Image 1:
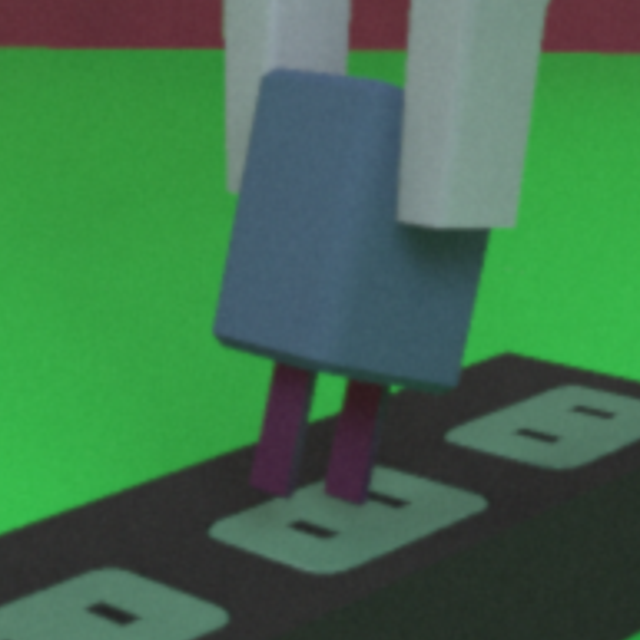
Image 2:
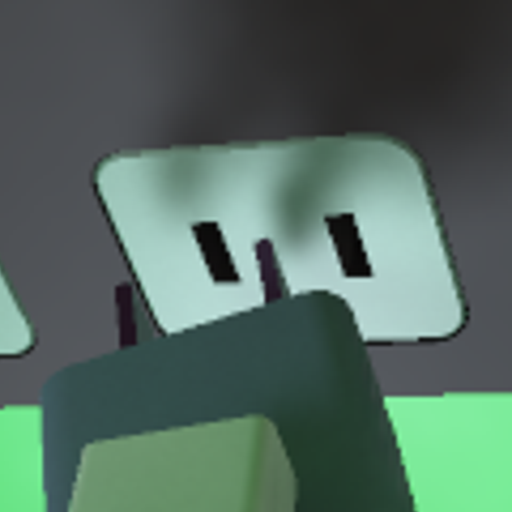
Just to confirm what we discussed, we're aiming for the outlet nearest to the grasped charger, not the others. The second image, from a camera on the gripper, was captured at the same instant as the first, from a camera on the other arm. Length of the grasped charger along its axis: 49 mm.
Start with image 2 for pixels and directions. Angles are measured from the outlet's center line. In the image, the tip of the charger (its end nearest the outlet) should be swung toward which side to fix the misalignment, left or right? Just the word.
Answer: right
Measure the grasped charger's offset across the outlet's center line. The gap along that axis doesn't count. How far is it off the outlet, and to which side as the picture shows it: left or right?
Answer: 5.6 mm to the left
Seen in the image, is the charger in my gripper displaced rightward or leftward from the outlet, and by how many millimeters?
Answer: Leftward, 5.6 mm
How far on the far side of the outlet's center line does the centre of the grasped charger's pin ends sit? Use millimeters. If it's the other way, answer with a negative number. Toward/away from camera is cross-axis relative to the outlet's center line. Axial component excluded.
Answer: 3.1
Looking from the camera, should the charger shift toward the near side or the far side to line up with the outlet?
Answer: Near side
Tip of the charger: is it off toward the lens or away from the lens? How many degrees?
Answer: Away from the lens, 10.9°
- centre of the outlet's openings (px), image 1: (349, 514)
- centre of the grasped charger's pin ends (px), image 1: (308, 497)
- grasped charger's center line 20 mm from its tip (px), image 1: (341, 338)
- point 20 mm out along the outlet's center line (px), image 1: (336, 363)
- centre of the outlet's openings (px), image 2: (281, 250)
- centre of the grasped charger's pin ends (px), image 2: (202, 284)
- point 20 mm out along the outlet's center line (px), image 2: (225, 418)
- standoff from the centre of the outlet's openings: 4.3 mm
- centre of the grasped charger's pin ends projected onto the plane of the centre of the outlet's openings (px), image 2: (214, 251)
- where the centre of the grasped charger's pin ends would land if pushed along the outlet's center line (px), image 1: (311, 529)
